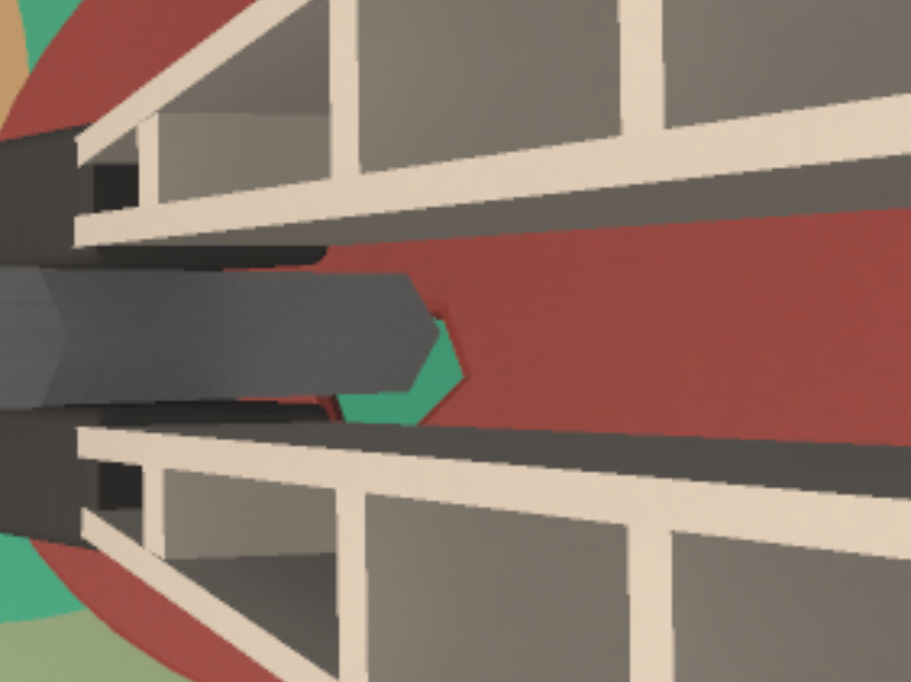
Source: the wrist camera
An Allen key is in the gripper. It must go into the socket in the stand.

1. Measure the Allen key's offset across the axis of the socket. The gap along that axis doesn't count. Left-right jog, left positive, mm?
0.6 mm
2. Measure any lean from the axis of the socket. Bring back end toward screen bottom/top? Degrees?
Toward screen top, 11°
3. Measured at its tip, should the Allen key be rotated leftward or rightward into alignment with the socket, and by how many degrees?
Leftward, 18°
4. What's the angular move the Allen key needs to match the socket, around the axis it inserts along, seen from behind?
6 degrees clockwise
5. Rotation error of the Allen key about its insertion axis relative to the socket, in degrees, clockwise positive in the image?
-6
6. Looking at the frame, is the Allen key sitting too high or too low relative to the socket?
Too high
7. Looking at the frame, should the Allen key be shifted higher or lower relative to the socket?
Lower
